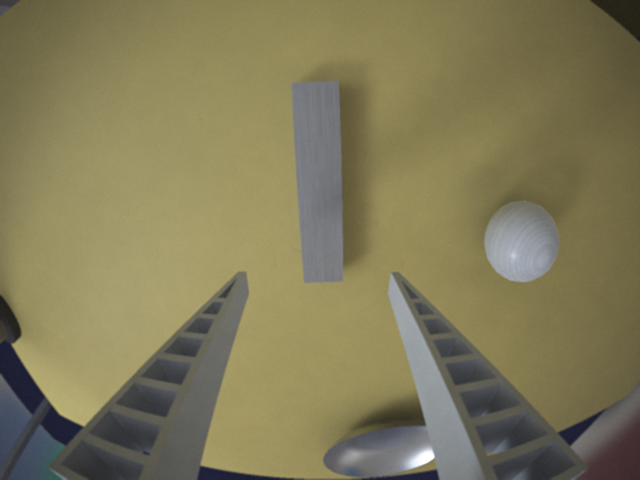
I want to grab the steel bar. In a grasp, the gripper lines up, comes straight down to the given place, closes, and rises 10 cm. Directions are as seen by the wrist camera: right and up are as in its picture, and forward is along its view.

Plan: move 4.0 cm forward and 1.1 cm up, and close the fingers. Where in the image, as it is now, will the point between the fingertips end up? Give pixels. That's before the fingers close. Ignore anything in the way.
(318, 257)

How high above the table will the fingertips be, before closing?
0.8 cm

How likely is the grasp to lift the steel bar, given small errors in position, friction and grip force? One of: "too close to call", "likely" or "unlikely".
likely

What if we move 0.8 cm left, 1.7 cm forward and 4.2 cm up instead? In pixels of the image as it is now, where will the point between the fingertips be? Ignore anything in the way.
(304, 204)

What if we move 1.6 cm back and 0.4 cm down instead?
(318, 297)
